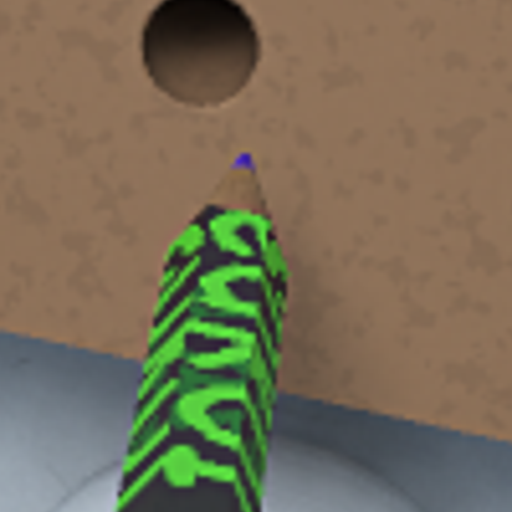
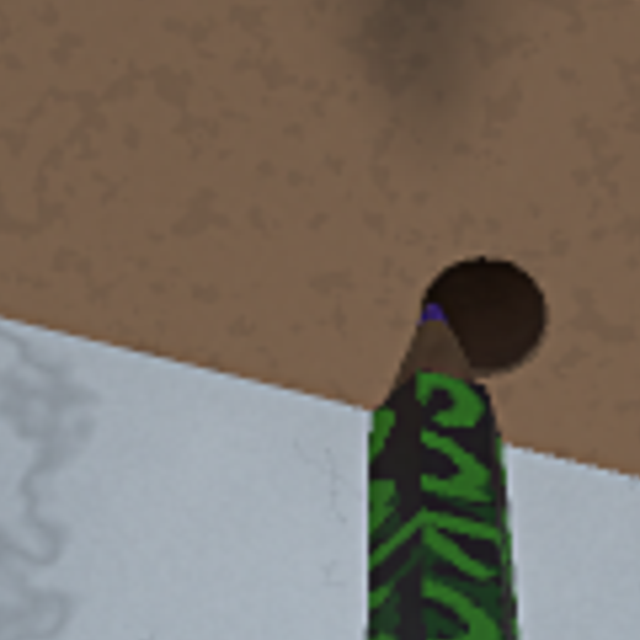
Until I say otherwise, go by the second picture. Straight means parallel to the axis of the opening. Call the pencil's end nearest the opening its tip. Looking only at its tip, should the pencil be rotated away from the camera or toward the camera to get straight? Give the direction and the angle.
Toward the camera, 2°

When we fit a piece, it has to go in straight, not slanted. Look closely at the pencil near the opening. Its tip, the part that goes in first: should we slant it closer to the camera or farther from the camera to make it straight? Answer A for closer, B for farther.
A

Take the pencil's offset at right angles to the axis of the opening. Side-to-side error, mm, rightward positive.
-4.0 mm

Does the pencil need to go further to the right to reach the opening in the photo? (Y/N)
Y

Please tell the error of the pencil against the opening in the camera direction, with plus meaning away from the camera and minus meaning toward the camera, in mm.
-6.2 mm

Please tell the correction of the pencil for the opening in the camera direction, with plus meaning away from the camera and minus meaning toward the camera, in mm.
+6.2 mm
